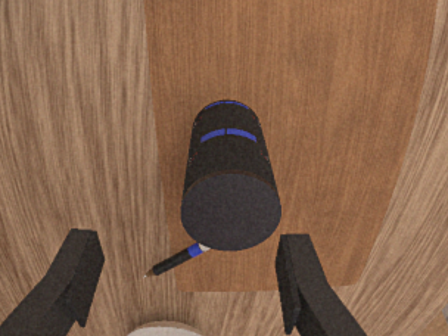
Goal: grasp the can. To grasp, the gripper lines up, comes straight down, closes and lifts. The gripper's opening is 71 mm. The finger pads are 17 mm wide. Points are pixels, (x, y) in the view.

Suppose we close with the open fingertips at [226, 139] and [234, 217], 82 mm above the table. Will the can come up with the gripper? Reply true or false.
true
